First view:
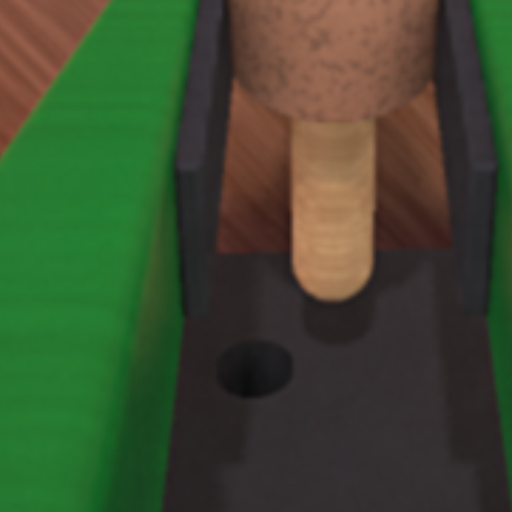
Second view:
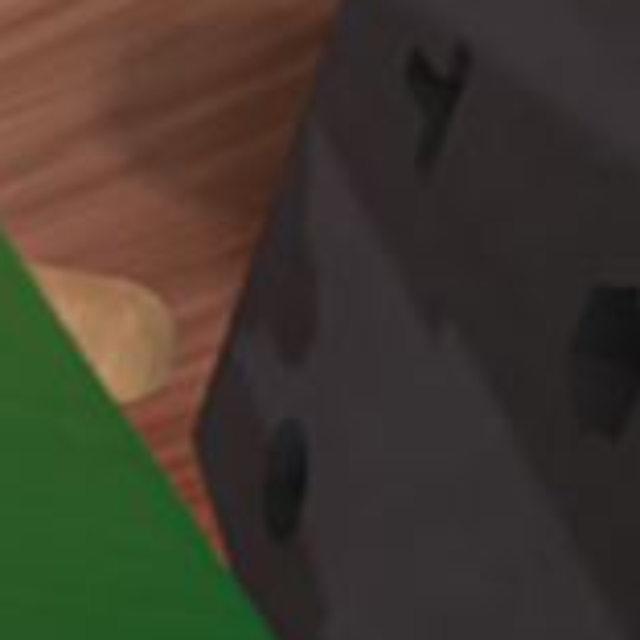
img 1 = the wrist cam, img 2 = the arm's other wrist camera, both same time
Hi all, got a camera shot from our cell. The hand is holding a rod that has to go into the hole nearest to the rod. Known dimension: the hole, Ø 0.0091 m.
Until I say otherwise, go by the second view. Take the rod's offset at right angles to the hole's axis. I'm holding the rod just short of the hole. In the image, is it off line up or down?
up

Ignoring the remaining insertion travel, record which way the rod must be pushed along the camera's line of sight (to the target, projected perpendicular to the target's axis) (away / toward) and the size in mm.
Away, 5 mm

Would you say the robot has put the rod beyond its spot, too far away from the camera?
No
